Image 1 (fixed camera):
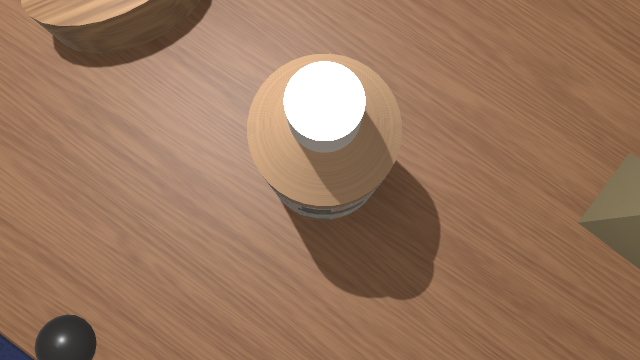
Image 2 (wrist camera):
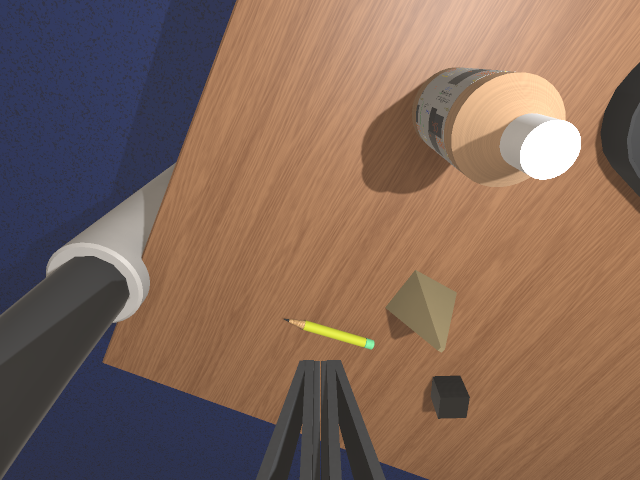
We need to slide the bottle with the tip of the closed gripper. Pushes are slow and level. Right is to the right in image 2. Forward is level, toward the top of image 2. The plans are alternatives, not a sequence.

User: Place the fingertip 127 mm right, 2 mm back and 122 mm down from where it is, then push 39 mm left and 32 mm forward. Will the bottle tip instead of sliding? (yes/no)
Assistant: yes

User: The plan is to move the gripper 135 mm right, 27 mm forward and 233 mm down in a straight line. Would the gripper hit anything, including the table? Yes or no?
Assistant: Yes

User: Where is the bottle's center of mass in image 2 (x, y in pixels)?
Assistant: [479, 121]
